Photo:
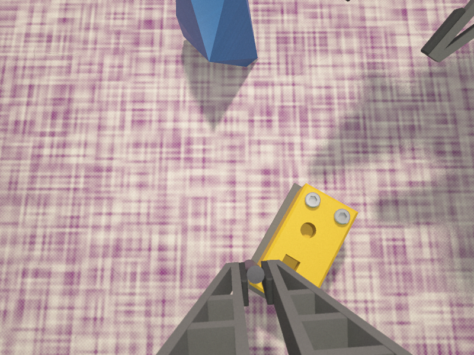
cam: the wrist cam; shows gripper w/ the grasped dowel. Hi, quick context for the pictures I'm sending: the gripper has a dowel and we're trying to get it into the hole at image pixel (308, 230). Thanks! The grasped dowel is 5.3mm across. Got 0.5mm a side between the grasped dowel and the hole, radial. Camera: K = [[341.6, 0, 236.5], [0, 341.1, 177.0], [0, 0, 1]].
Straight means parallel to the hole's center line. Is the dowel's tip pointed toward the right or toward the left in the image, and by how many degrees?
Toward the left, 2°
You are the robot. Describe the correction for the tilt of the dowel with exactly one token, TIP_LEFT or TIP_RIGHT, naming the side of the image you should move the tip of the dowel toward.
TIP_RIGHT
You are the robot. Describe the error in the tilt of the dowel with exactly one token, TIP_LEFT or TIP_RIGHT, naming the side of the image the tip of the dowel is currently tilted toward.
TIP_LEFT
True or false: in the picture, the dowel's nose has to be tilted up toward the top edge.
False
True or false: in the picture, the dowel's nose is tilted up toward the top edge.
True
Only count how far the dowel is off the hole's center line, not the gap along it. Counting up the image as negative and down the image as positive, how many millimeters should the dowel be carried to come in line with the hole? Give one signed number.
-14.0 mm
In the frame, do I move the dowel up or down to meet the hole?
up
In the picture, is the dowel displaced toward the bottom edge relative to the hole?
Yes
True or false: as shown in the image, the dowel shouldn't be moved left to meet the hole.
True
